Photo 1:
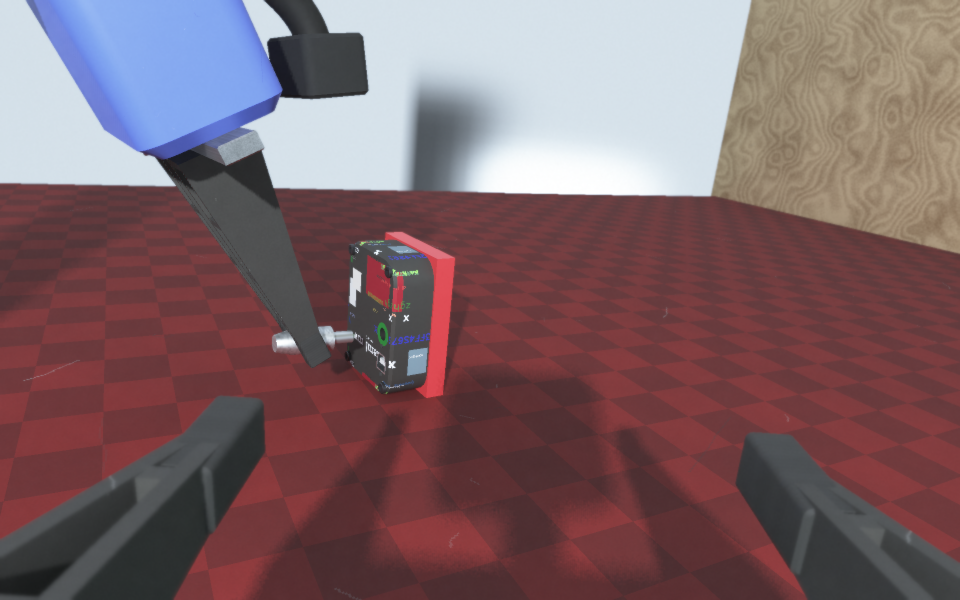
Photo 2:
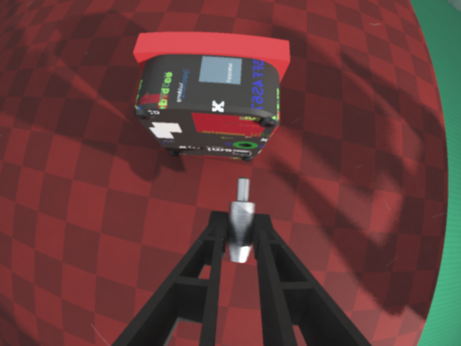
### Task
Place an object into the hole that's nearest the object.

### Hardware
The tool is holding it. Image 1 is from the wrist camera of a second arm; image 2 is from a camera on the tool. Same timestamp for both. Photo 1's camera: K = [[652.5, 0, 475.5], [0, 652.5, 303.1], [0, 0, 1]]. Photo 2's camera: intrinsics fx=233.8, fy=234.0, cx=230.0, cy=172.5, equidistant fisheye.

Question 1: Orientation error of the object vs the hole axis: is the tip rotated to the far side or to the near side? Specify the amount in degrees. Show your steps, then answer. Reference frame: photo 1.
If it were straight, the object would be seen about 68° from end-on
It's seen about 67° from end-on
Its tail end leans 68 - 67 = 1° to the near side, so its tip points to the far side
So: 1° to the far side
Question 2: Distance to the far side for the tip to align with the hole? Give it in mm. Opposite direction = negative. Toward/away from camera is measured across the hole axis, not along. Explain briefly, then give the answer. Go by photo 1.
Photo 1: tip at x=352, y=336, hole at x=382, y=334
Photo 2: tip at x=243, y=177, hole at x=245, y=145
Let g be the gap along the axis, d the offset away from photo 1's camera, and s the offset downward in photo 1
s ≈ -0.9 mm
In photo 1 it looks 13.6 mm out along the axis: 0.91 g + 0.42 d = 13.6
In photo 2 it looks 0.1 mm across the axis (right is positive): -0.95 d + 0.31 s = 0.1
Solving: g = 15.1 mm, d = -0.4 mm
So: 0.4
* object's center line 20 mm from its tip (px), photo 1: x=310, y=340
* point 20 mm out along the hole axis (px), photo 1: x=342, y=339
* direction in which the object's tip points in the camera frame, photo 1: [0.83, -0.06, 0.55]
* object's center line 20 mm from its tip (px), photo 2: x=240, y=223
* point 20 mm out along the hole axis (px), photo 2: x=242, y=189
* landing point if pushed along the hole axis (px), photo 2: x=245, y=144
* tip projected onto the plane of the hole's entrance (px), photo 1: x=382, y=332
